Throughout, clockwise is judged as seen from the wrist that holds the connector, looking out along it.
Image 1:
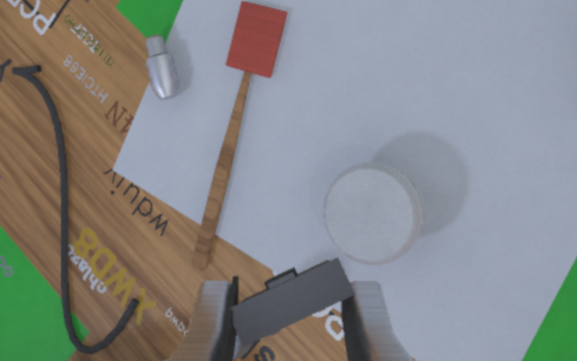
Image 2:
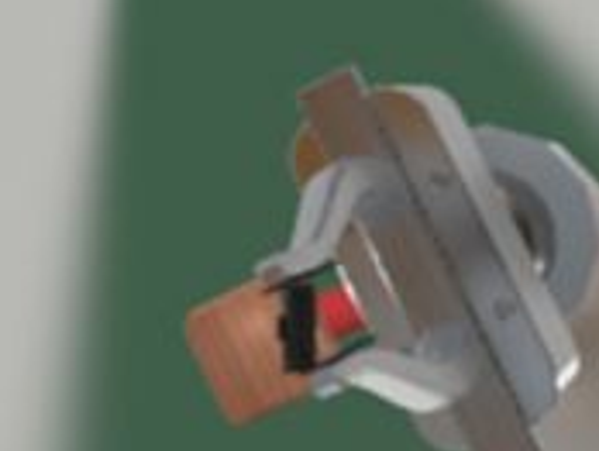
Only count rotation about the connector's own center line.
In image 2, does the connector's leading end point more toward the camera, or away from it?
Toward
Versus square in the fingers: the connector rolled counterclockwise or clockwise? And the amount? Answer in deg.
Counterclockwise, 25°
